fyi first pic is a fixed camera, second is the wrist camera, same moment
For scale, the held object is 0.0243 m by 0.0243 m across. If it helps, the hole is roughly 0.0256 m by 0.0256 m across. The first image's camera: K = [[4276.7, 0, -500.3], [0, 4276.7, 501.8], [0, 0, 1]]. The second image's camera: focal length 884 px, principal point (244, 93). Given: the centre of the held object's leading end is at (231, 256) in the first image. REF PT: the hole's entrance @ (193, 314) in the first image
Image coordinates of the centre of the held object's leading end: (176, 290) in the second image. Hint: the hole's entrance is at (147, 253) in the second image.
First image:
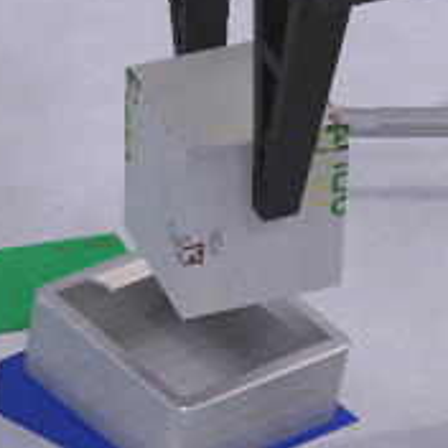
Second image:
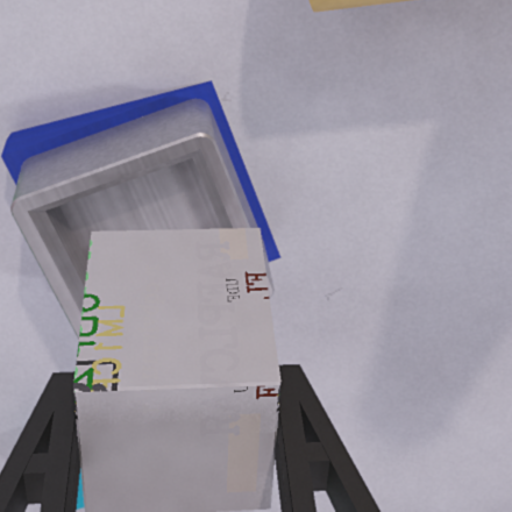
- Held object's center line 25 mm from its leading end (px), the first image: (235, 116)
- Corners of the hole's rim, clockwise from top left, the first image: (72, 295), (201, 246), (314, 334), (184, 386)
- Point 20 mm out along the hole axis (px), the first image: (214, 205)
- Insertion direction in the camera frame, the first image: [-0.06, 0.77, 0.63]
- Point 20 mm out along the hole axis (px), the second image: (148, 328)
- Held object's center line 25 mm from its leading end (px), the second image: (178, 428)
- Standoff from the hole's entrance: 13.7 mm
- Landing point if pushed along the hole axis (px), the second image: (173, 241)
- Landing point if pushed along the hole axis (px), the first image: (215, 331)

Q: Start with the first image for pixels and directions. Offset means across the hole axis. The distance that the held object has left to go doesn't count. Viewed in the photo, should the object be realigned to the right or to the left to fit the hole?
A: Left

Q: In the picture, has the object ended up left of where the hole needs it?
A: No

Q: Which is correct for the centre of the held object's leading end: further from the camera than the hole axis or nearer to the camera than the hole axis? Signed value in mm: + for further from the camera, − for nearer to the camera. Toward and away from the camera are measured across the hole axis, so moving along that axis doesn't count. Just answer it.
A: -3.0

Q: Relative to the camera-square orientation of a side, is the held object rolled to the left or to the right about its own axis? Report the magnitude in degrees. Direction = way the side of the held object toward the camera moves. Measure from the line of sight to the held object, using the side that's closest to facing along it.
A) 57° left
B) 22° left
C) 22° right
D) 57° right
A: C

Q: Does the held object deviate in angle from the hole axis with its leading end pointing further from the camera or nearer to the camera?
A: Further

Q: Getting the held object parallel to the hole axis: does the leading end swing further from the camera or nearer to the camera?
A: Nearer

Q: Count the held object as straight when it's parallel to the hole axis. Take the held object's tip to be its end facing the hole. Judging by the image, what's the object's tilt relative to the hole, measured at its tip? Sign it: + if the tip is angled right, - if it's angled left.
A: 8°

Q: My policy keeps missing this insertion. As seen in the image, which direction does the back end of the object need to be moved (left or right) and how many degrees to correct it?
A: Right, 8 degrees

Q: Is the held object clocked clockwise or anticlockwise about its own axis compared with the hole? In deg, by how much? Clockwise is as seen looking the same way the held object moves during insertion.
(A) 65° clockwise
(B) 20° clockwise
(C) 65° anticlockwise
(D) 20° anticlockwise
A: B

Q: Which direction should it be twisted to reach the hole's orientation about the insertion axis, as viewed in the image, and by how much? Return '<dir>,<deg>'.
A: counterclockwise,20

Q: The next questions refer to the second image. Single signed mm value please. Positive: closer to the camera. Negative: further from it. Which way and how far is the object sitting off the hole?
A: 1.9

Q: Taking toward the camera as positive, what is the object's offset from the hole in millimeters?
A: 1.9 mm
